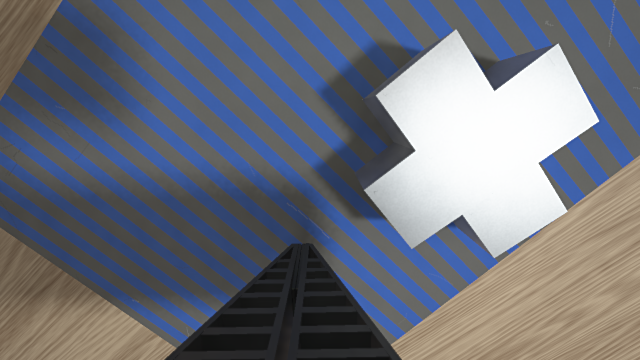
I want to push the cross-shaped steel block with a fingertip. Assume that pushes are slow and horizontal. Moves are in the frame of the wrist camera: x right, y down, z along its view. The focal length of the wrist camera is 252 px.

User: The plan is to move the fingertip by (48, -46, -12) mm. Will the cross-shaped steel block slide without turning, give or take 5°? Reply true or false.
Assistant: false

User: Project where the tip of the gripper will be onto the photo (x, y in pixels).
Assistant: (414, 153)

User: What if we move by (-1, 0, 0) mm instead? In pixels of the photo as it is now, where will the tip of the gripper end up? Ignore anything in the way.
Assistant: (299, 255)
